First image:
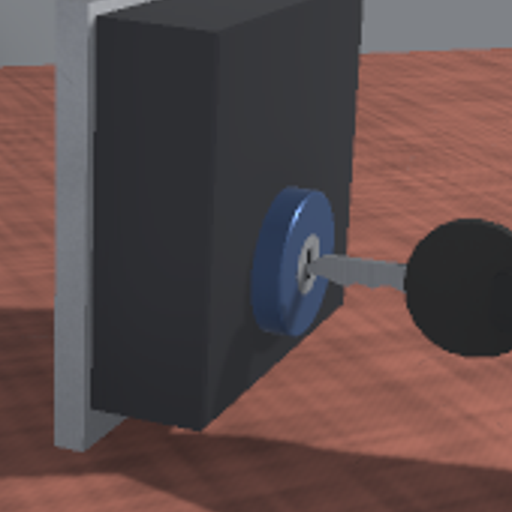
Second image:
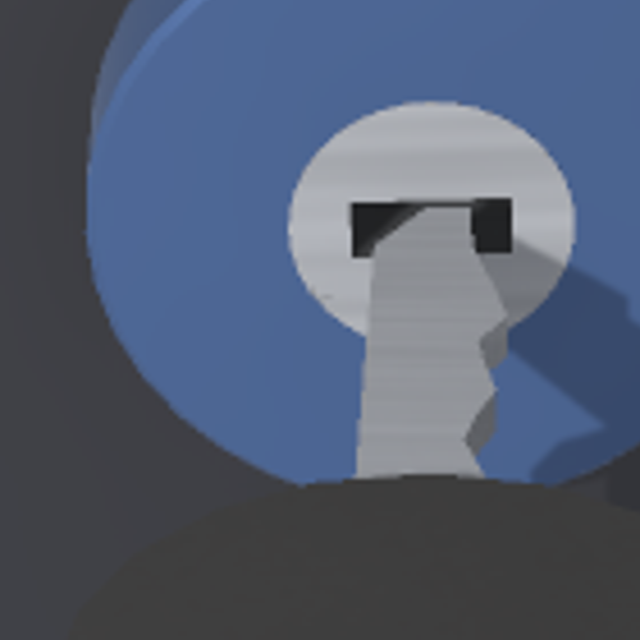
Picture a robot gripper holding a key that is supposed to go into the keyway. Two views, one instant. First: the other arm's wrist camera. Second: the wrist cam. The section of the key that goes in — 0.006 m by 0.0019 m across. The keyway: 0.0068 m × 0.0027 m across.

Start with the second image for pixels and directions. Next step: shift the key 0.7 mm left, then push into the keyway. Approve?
Not yet. Swing the key's rear end 3° right, pivoting on its tip. Then make that move, and slide it straight in.
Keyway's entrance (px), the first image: (308, 264)
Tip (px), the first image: (309, 267)
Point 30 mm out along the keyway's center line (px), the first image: (455, 290)
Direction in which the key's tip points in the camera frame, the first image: [-0.95, -0.11, 0.28]
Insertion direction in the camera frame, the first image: [-0.95, -0.16, 0.26]
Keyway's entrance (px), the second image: (431, 227)
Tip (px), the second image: (449, 227)
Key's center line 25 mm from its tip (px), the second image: (427, 585)
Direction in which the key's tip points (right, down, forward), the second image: [0.05, -0.66, 0.75]
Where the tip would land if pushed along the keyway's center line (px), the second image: (449, 224)
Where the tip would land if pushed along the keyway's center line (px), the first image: (308, 267)
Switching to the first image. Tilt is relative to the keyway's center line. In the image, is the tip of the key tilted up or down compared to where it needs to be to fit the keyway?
down
